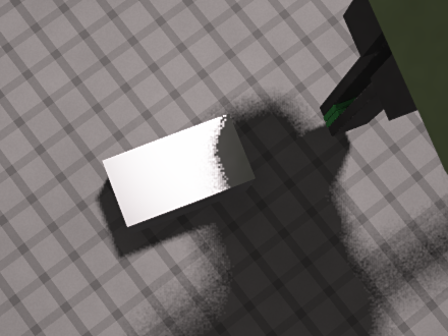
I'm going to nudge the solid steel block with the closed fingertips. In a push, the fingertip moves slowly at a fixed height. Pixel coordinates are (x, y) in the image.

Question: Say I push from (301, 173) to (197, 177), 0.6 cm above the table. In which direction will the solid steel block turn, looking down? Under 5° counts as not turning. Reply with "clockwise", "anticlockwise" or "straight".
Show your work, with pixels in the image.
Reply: In the image, it goes mostly left.
The center of mass is at (178, 176).
The push's line passes through the center of mass.
Pushing left, through the center of mass, slides it with almost no turn.
Answer: straight
